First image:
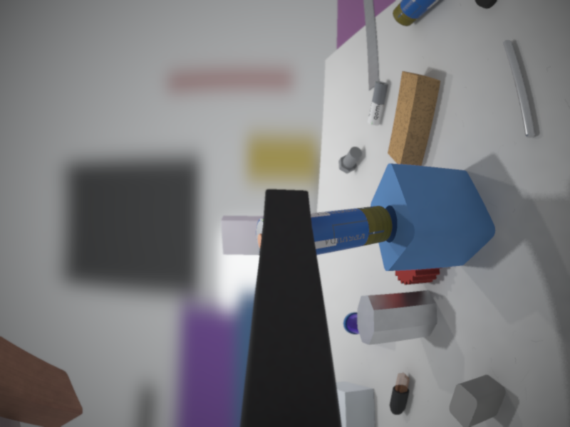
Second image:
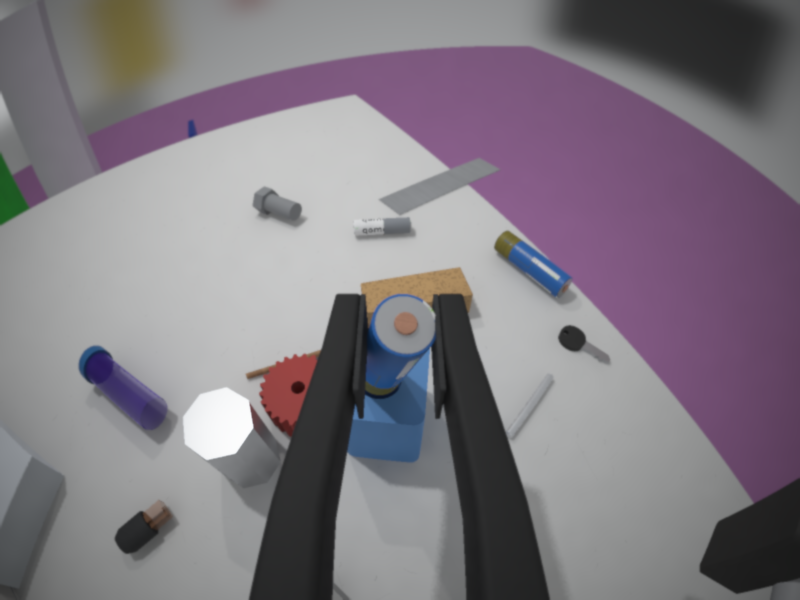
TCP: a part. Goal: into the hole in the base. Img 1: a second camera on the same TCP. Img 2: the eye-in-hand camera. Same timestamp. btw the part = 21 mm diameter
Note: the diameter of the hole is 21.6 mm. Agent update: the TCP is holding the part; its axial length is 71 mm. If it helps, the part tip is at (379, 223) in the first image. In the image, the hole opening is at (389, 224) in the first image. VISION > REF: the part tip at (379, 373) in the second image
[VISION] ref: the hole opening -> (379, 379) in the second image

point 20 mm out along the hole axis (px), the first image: (356, 223)
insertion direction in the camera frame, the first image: [1.00, 0.01, 0.06]
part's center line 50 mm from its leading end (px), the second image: (395, 343)
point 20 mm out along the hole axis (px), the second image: (377, 357)
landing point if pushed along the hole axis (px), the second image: (379, 379)
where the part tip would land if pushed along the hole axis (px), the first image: (389, 223)
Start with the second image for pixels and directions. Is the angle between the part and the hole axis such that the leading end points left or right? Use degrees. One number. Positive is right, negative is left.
-8
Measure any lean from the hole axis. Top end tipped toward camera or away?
toward
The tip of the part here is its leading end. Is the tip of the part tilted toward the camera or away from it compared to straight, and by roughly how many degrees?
Away from the camera, 19°
